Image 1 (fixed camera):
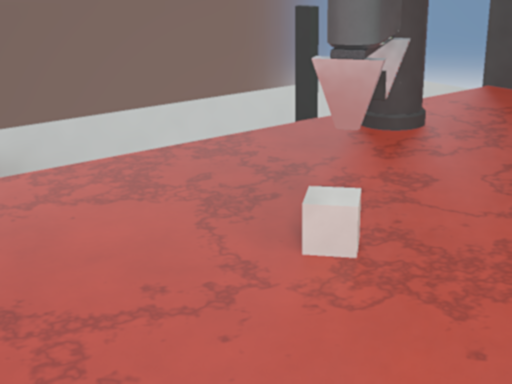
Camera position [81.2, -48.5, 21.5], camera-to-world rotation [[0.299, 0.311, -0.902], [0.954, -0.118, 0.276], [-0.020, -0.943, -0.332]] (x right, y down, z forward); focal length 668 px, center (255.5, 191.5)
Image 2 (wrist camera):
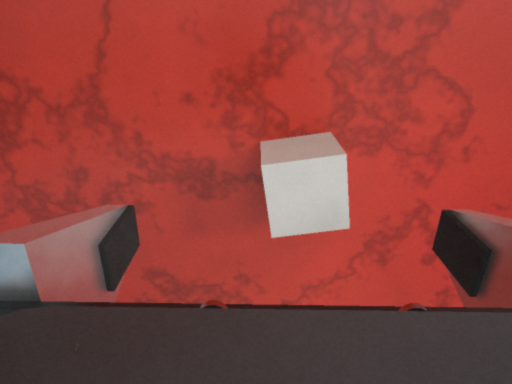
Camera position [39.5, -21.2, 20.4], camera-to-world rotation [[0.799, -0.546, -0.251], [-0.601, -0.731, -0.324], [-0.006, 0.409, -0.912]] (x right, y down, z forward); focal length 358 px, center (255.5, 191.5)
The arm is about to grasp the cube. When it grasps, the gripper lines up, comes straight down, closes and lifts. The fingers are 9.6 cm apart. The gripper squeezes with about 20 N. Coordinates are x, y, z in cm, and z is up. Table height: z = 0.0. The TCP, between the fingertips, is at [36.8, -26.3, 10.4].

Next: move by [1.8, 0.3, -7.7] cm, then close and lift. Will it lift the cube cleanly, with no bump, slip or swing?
No.

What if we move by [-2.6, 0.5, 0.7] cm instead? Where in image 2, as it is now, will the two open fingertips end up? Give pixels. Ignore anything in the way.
[61, 266] and [363, 270]

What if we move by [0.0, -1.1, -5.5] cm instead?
[189, 183] and [393, 186]
